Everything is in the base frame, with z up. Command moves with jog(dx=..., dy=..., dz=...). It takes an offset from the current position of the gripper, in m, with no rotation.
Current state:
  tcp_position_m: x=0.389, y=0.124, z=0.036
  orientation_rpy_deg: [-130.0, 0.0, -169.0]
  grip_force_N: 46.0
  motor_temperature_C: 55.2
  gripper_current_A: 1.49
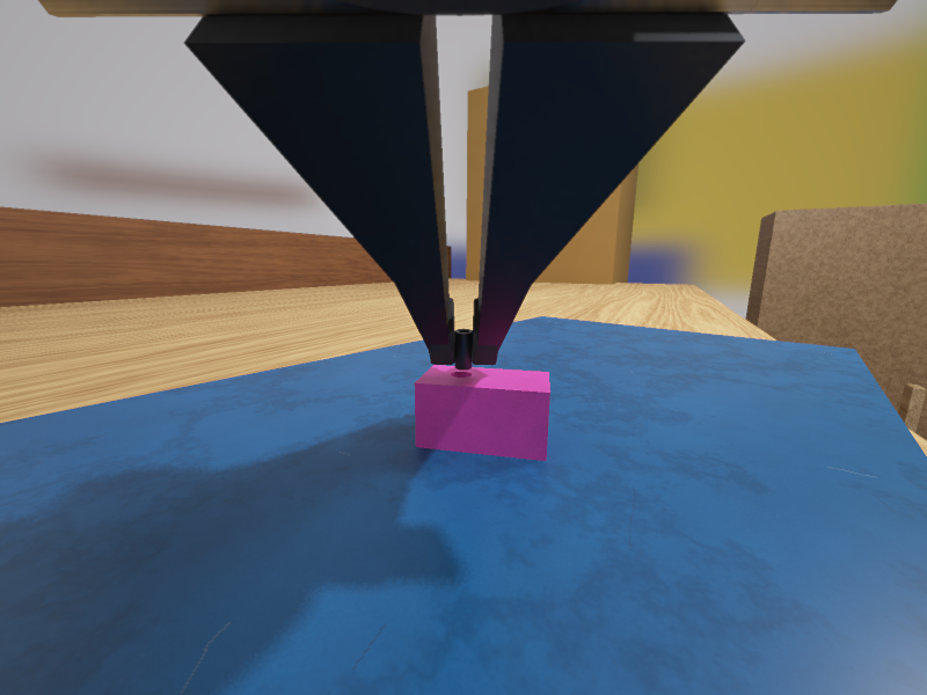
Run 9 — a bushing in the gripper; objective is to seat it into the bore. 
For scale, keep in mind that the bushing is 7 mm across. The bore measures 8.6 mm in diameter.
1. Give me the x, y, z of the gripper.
x=0.389, y=0.124, z=0.036

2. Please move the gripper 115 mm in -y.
jog(dx=0.000, dy=-0.115, dz=0.000)

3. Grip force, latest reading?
46.0 N
